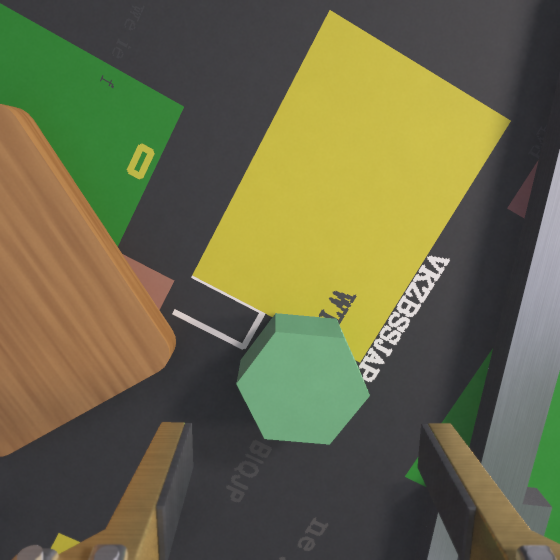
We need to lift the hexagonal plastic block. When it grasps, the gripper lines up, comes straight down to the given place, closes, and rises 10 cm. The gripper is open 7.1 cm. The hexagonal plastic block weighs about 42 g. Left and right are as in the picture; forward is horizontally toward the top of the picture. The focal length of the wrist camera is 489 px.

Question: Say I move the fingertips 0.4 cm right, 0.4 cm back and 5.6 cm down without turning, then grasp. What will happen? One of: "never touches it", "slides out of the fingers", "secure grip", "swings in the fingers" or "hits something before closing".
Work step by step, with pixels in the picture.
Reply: Open fingertips: (223, 378) and (389, 379)
Their height above the table: 1.2 cm
Way in: clear.
The fingers overlap it by 1.3 cm from their tips.
Width at the pads: 5.3 cm
Once gripped, the pads press on it head-on.
Weight: about 42 g
Center of mass: (301, 376), 0.1 cm horizontally from the middle of where it's gripped
The pads can hold that.
Answer: secure grip

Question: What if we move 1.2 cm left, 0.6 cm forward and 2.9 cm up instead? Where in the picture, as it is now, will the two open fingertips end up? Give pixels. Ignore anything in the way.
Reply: (126, 485) and (406, 486)

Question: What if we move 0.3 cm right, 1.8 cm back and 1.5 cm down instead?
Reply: (212, 465) and (413, 466)

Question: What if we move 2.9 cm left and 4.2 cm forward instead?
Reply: (87, 316) and (329, 318)

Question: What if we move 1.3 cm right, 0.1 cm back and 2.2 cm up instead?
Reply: (227, 493) and (489, 494)

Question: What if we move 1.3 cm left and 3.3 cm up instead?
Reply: (119, 520) and (405, 520)

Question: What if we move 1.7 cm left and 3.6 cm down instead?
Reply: (163, 392) and (347, 393)

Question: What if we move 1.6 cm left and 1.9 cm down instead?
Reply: (156, 414) and (358, 415)
